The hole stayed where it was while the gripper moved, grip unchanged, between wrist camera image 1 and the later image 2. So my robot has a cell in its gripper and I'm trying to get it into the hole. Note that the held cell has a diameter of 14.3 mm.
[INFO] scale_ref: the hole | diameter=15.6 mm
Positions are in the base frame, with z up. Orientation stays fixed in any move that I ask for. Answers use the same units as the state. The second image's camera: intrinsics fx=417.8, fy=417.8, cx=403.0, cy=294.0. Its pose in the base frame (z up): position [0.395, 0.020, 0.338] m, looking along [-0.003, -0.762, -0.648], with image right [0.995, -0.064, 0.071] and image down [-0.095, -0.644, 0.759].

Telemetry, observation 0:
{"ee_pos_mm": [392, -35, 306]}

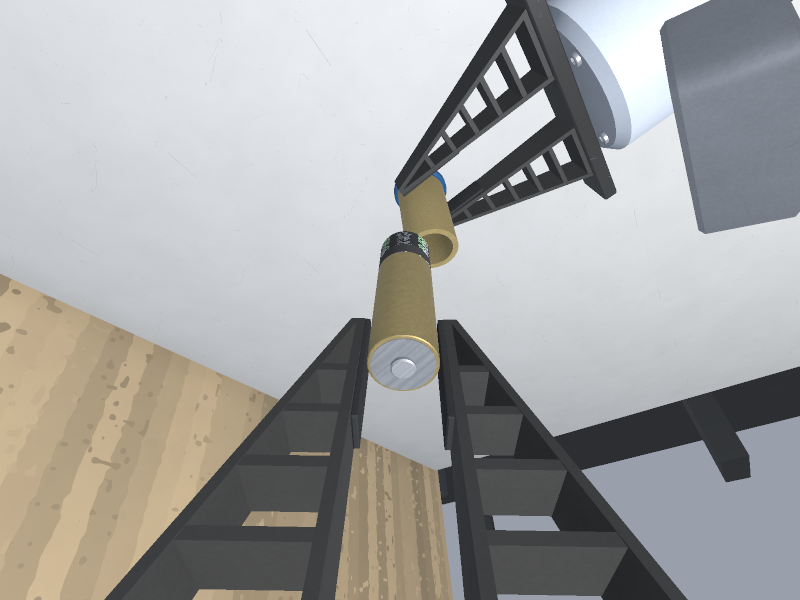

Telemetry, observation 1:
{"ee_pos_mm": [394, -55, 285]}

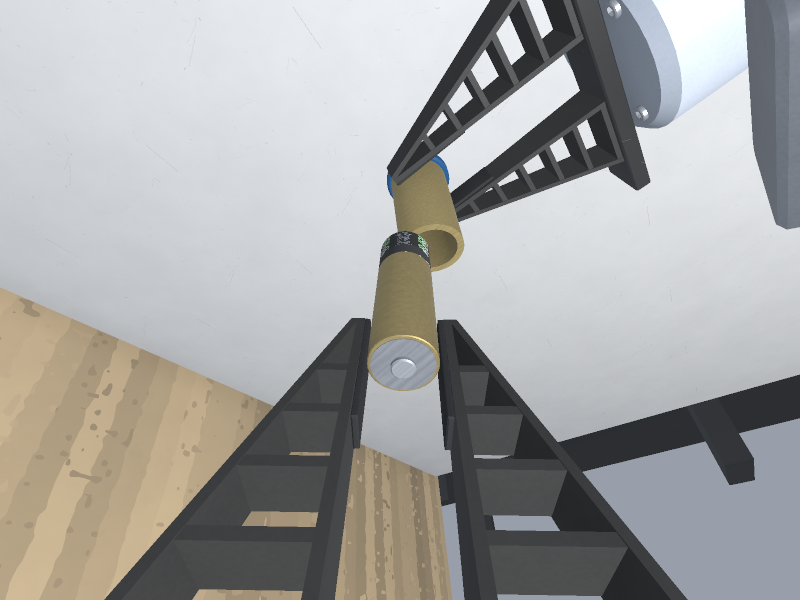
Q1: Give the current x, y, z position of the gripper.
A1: [394, -55, 285]
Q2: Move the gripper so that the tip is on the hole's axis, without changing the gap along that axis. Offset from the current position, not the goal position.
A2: [9, -3, 0]
